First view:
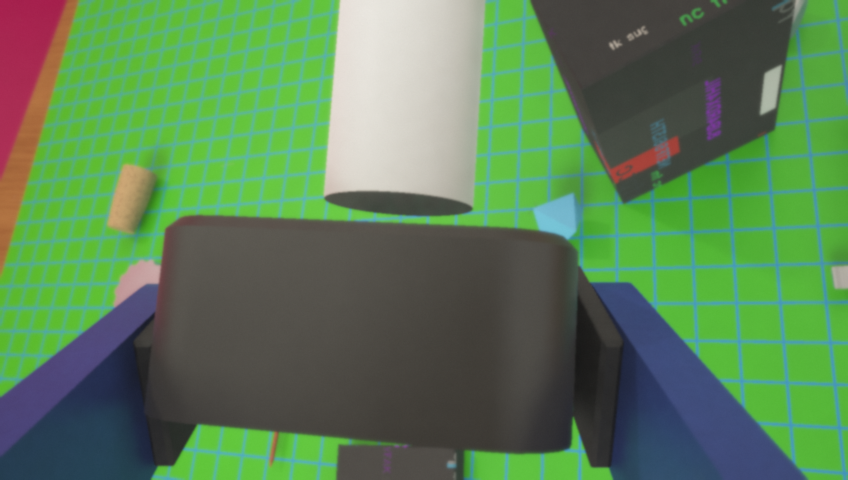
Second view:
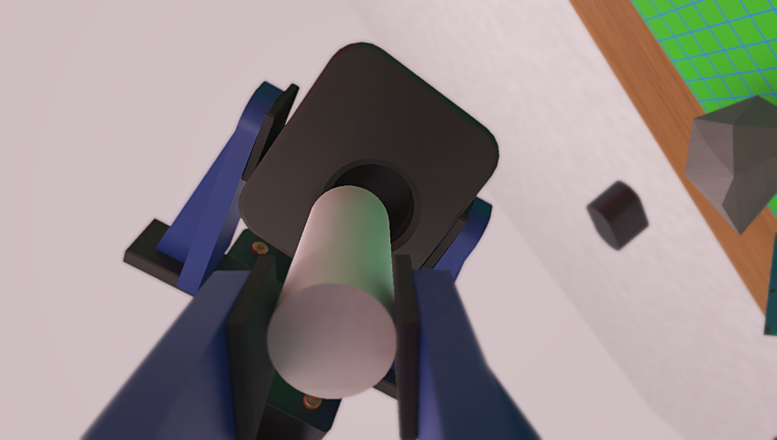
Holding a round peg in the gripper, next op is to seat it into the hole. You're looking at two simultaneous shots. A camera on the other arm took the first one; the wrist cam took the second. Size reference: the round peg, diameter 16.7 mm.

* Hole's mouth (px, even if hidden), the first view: (422, 246)
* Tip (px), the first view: (398, 204)
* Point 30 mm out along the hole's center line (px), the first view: (438, 4)
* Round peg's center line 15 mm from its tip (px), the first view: (407, 75)
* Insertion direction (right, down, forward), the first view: [-0.06, 0.99, -0.12]
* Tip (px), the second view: (348, 224)
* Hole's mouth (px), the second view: (370, 208)
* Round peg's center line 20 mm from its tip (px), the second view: (343, 260)
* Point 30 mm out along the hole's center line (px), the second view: (369, 258)
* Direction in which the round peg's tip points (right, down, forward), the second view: [-0.01, -0.30, 0.95]
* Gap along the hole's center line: 0.4 cm
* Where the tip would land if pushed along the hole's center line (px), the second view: (349, 219)
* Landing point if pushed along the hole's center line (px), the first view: (396, 240)

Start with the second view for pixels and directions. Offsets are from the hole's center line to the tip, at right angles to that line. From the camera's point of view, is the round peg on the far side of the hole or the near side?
The far side

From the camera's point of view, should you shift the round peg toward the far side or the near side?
The near side

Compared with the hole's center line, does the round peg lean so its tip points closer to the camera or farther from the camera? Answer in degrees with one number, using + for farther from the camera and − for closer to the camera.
-1

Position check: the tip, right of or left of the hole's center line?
Left

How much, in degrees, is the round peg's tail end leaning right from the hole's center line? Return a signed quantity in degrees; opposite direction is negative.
0
